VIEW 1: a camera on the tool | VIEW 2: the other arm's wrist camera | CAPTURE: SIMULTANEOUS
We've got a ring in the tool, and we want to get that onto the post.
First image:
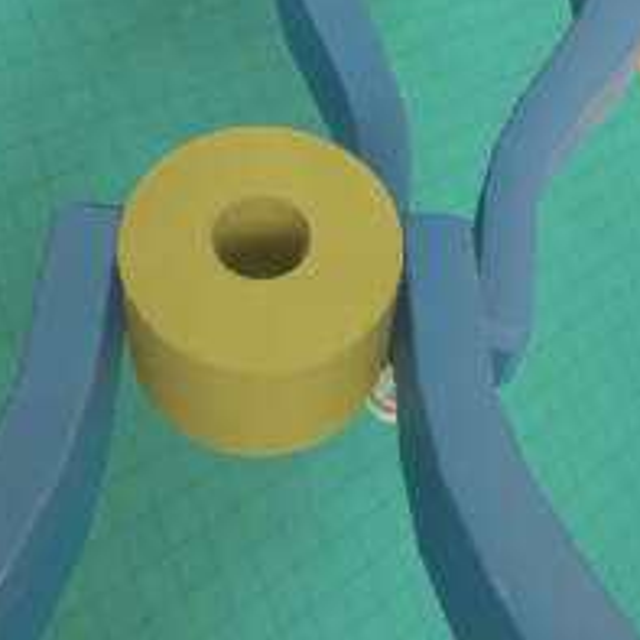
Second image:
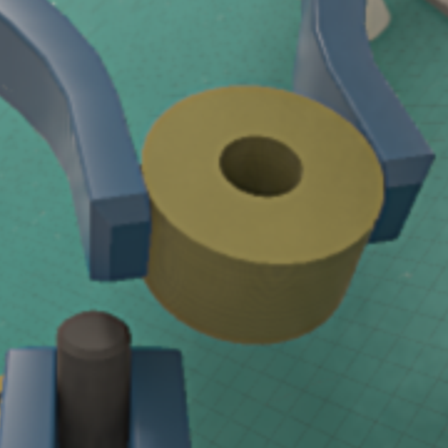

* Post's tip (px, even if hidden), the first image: [443, 279]
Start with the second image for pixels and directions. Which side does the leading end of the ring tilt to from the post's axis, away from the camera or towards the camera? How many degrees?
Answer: Away, 21°
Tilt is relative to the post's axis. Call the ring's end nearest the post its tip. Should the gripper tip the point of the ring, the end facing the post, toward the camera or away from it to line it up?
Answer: Toward the camera
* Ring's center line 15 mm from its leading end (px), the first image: [261, 240]
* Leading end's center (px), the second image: [241, 251]
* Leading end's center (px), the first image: [258, 327]
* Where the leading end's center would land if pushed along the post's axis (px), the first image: [260, 334]
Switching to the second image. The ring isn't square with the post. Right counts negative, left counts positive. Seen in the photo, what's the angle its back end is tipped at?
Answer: -3°
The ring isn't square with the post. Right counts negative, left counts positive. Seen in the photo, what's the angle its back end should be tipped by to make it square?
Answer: 3°
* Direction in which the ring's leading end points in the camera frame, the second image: [0.00, 0.70, 0.72]
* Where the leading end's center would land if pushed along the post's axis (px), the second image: [238, 283]
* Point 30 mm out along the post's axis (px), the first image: [480, 199]
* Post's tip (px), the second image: [93, 329]
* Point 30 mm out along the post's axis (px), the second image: [93, 85]
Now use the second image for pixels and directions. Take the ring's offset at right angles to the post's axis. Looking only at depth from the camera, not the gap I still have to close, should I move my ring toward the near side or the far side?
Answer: Toward the near side.
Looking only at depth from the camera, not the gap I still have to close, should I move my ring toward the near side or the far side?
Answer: Toward the near side.
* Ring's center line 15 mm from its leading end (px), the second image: [259, 169]
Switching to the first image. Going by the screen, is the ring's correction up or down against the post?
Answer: The correction is up on the screen.
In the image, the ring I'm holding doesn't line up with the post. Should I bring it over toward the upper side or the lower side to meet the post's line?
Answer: upper
